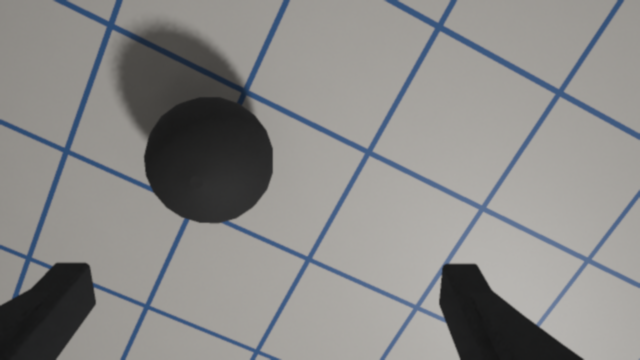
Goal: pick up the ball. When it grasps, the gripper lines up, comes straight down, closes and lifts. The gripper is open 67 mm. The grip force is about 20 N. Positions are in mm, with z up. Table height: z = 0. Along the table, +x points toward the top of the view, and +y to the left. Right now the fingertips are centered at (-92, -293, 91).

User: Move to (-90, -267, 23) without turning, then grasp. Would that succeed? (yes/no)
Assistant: yes

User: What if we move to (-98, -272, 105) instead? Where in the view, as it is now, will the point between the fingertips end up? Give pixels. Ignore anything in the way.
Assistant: (135, 355)

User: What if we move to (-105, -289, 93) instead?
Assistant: (247, 344)

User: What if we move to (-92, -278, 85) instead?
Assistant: (195, 268)

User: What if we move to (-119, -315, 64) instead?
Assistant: (364, 317)

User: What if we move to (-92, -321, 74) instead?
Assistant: (397, 243)

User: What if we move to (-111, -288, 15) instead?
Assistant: (276, 214)
